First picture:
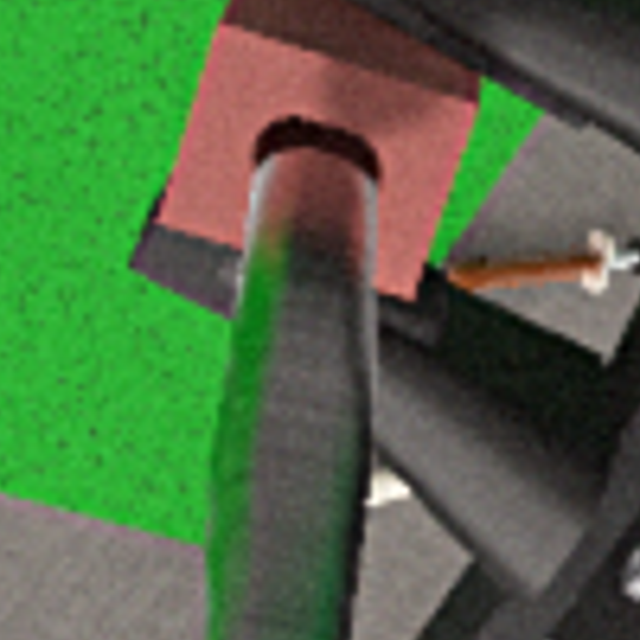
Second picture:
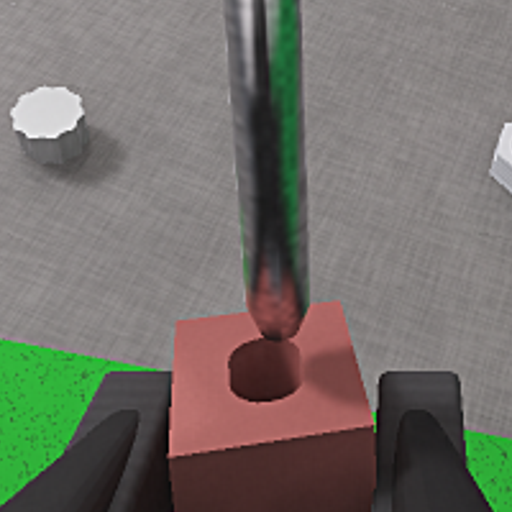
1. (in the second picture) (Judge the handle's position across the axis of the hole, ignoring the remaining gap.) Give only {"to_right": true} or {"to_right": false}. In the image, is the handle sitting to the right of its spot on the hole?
{"to_right": true}
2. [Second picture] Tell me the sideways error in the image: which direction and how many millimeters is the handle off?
Right, 1.6 mm
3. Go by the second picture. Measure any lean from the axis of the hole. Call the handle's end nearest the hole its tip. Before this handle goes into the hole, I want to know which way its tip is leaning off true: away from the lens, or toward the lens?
Away from the lens
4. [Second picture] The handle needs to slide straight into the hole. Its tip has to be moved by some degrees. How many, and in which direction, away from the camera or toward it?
4.4 degrees, toward the camera.
